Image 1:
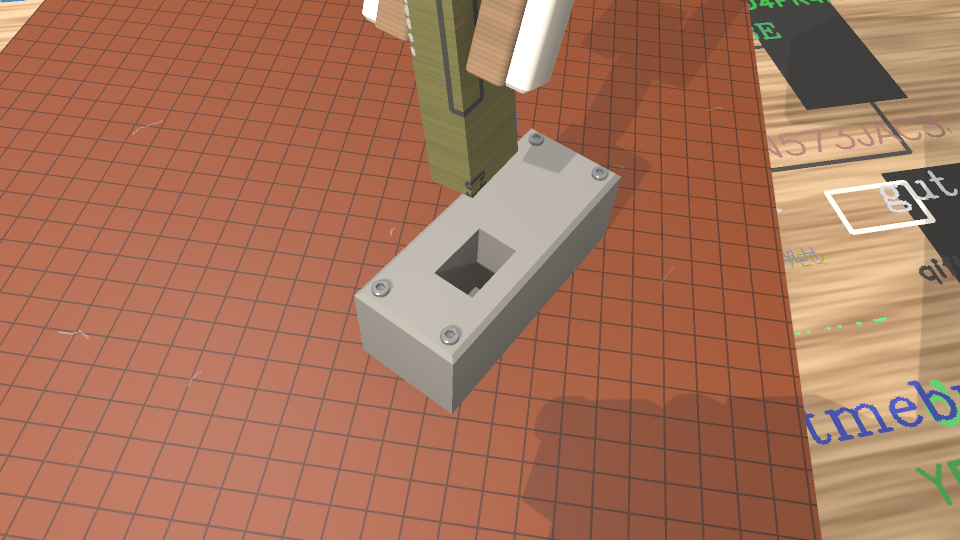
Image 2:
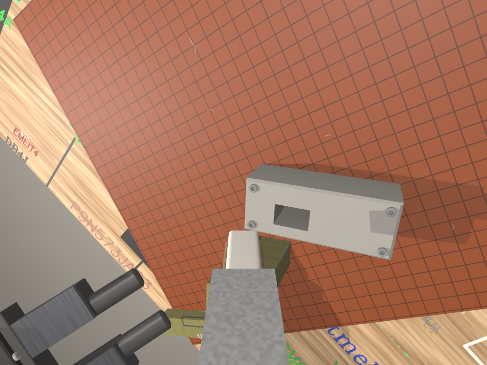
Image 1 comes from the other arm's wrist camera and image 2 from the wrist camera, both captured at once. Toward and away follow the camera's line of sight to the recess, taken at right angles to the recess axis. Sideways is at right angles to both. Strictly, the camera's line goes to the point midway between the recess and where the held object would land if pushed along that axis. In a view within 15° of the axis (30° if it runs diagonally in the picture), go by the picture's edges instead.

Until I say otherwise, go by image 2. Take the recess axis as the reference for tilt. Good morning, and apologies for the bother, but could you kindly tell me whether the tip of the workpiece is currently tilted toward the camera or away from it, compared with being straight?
Away
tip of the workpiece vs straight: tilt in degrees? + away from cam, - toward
+8°
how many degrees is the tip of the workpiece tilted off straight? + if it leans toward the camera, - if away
-8°
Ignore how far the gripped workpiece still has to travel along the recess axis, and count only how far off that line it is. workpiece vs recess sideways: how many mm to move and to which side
1.6 mm, right
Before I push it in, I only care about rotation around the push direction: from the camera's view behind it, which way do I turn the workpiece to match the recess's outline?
Clockwise
